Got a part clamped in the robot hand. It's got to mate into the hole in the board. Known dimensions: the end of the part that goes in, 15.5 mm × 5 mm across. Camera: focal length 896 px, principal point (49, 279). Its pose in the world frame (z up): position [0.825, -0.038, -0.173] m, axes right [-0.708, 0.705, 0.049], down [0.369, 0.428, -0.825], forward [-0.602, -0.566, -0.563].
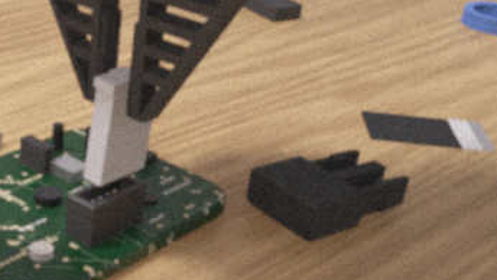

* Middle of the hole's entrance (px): (108, 188)
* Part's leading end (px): (114, 173)
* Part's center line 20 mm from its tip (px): (127, 93)
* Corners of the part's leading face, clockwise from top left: (83, 178), (127, 160), (143, 168), (99, 187)
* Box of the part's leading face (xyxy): [83, 160, 143, 187]
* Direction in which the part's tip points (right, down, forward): [-0.10, 0.81, 0.57]
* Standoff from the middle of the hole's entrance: 3.4 mm
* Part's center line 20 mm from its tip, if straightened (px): (122, 92)
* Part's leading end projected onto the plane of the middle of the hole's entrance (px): (112, 186)

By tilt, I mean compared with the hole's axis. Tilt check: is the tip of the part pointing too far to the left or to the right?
left

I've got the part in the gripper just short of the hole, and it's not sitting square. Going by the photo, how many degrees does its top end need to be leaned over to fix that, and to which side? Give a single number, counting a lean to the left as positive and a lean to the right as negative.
3°

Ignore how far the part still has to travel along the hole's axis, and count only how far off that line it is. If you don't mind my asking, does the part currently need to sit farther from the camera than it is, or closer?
closer

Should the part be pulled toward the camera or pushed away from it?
pulled

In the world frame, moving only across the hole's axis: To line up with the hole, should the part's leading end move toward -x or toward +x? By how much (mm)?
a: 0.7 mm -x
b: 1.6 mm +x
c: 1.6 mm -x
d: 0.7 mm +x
b

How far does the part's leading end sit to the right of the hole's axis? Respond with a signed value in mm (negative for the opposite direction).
1.0

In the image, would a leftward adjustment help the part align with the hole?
Yes

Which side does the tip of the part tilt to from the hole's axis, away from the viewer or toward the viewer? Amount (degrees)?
0°

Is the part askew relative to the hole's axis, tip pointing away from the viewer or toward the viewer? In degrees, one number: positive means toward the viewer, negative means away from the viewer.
0

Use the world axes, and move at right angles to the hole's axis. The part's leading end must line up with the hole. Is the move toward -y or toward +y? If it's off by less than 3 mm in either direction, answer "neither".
neither

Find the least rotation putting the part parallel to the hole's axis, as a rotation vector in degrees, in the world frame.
[3, 2, 0]

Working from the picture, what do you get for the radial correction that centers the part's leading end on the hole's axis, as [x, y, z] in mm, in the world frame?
[1.6, 0.0, 0.0]
